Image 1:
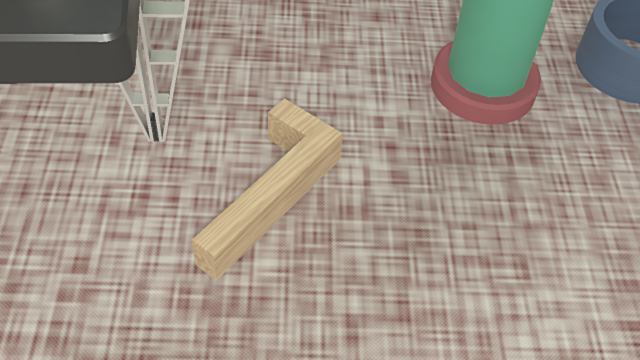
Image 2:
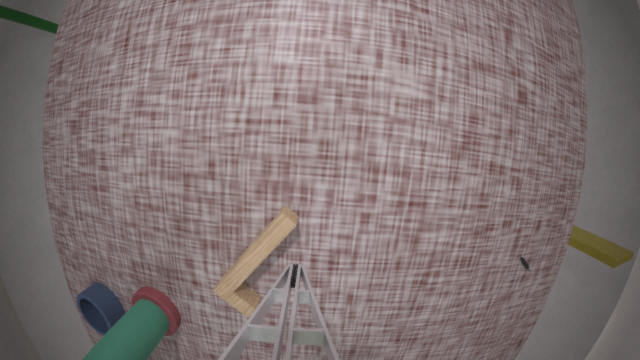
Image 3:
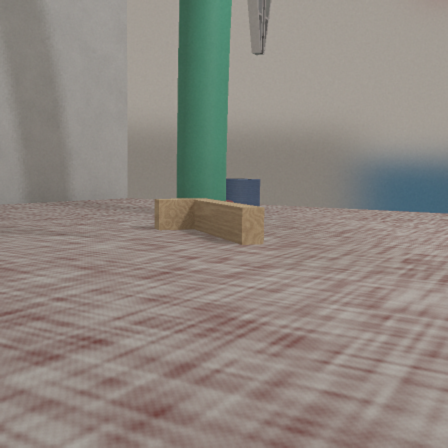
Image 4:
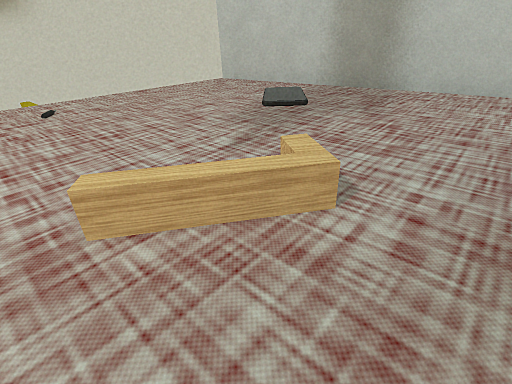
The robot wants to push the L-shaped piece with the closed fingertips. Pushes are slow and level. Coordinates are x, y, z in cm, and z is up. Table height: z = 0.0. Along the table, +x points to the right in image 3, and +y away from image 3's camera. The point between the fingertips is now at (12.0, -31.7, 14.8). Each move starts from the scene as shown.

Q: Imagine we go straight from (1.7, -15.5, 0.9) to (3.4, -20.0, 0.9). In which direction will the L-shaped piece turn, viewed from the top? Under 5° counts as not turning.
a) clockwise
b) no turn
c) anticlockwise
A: c

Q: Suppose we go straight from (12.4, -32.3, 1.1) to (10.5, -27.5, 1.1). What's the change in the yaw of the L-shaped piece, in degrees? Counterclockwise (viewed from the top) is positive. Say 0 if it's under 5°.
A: 0

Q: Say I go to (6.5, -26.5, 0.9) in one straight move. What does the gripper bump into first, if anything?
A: Nothing

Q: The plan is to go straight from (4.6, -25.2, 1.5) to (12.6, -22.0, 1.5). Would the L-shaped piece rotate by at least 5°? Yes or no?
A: Yes

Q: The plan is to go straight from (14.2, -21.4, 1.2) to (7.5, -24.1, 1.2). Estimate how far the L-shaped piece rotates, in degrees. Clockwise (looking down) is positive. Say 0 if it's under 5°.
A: 30

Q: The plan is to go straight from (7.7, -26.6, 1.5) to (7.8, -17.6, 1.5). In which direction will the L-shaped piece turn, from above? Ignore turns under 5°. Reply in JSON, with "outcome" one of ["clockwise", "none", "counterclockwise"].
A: {"outcome": "clockwise"}

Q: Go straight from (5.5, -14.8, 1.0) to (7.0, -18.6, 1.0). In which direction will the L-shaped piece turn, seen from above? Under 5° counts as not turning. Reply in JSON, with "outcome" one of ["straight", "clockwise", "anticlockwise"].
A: {"outcome": "straight"}

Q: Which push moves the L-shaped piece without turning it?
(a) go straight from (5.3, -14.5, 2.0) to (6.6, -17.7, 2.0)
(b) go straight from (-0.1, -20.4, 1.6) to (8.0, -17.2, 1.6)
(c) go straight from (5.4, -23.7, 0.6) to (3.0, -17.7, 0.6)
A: (a)
